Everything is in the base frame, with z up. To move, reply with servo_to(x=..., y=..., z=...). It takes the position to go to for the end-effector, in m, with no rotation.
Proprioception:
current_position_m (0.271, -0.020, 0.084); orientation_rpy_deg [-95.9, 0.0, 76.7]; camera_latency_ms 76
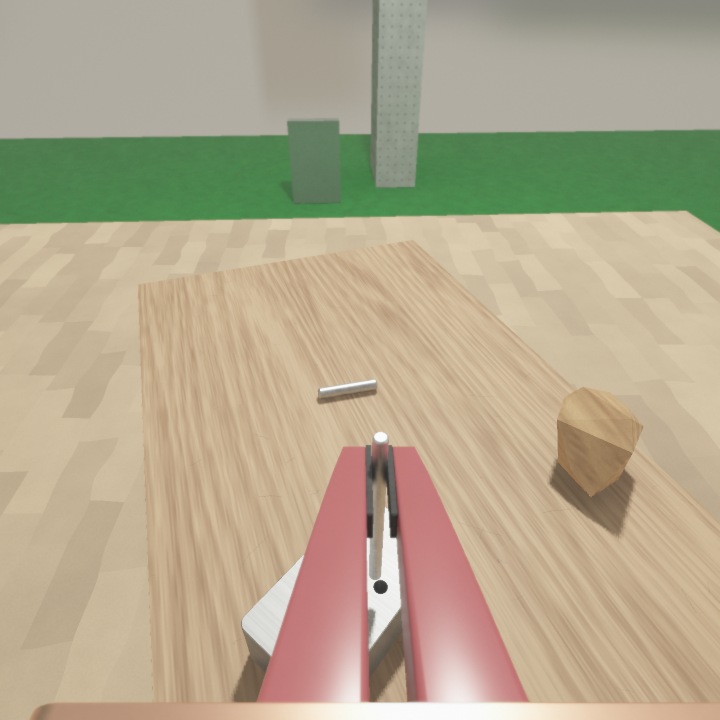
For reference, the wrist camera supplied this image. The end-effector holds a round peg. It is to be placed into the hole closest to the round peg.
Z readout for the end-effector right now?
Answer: 0.084
